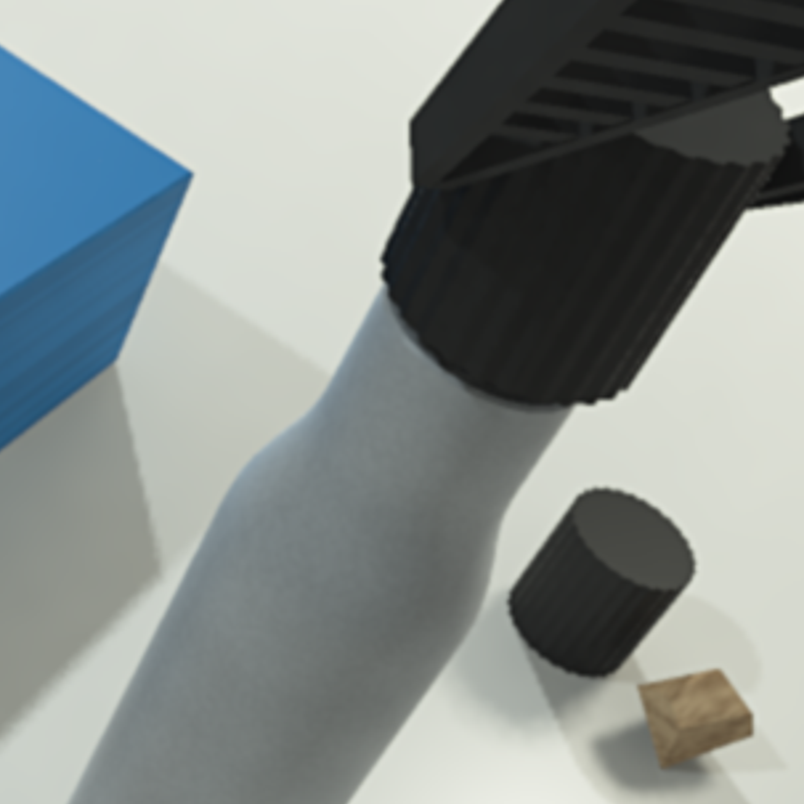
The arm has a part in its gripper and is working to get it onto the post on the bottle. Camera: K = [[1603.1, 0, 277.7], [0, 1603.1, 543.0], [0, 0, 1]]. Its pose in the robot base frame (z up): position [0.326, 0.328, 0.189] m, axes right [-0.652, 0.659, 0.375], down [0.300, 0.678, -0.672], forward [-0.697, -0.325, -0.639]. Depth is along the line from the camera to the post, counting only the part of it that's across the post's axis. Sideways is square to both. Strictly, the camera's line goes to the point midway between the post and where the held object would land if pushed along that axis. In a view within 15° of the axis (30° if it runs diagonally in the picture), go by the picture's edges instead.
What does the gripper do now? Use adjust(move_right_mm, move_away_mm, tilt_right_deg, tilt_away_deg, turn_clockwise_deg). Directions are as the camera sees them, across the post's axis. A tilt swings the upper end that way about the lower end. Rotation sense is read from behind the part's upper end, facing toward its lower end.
adjust(-0.8, -0.5, 2, 2, 0)
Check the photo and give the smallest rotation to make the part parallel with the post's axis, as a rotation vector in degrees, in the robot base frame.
[-1, -2, 0]
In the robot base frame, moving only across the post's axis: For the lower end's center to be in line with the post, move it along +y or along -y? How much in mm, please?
0.5 mm -y
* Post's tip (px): (488, 329)
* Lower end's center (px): (510, 308)
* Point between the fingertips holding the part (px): (565, 172)
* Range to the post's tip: 15.0 cm
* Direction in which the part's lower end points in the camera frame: [-0.34, 0.67, 0.66]
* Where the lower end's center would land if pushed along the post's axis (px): (497, 331)
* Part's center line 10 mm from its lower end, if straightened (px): (564, 221)
